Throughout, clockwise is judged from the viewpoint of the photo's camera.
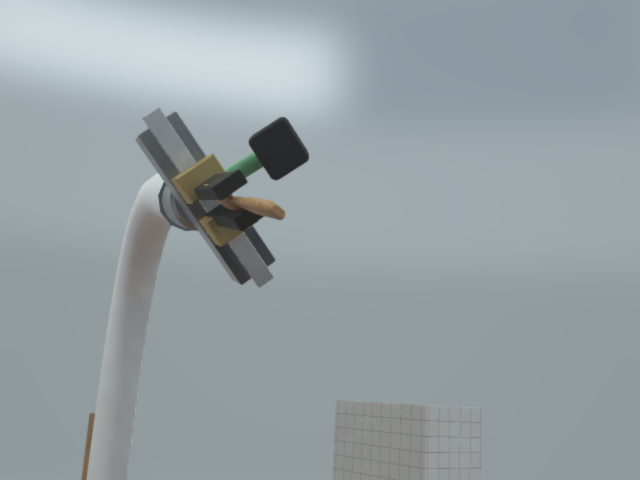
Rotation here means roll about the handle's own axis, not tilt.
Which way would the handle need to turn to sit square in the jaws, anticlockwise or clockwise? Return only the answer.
clockwise
